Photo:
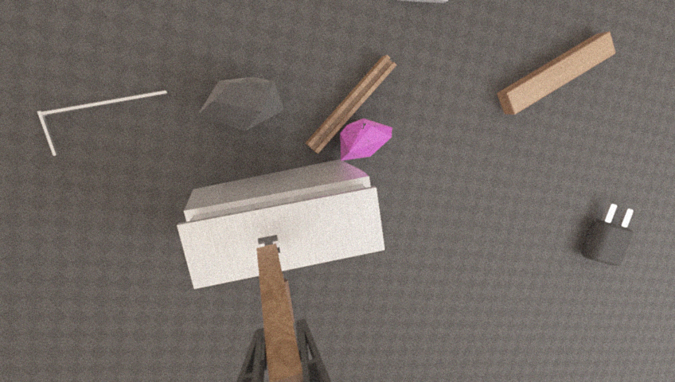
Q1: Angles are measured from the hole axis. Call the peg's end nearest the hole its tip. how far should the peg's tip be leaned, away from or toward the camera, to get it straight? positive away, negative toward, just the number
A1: +5.0°

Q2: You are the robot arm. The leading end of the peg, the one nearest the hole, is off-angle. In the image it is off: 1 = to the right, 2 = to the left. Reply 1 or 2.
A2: 2
